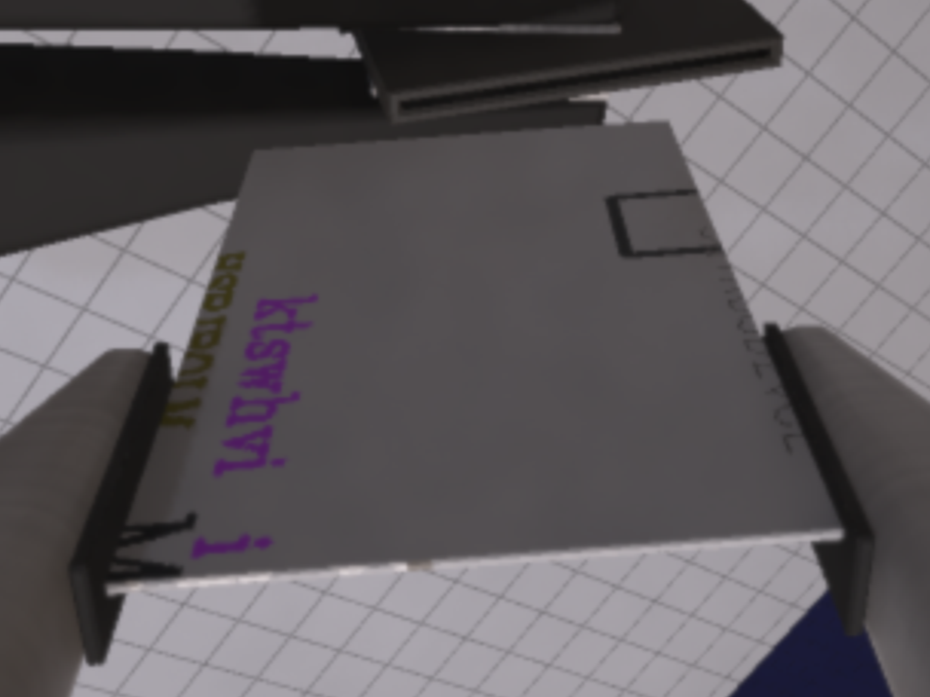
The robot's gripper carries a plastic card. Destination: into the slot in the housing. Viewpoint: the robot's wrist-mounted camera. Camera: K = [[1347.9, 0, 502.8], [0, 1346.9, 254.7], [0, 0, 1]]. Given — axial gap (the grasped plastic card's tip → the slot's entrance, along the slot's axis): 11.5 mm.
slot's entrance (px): (592, 80)
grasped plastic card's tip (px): (461, 137)
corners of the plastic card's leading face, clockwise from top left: (264, 149), (657, 120), (657, 126), (265, 155)
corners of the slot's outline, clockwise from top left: (408, 102), (766, 50), (766, 59), (409, 111)
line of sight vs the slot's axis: 31°
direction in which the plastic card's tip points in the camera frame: [-0.04, -0.44, 0.90]
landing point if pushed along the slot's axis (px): (442, 100)
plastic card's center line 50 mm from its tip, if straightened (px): (577, 362)
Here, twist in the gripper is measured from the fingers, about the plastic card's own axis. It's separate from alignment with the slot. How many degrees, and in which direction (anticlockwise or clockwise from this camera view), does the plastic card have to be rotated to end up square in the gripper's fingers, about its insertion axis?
3°, clockwise
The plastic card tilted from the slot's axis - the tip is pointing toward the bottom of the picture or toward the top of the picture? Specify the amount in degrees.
down, 7°
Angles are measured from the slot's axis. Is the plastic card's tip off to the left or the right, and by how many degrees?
The right, 12°
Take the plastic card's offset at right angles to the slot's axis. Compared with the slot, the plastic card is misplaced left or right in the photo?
Left
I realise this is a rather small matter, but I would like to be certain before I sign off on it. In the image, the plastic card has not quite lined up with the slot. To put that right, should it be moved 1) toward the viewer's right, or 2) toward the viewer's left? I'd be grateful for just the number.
1
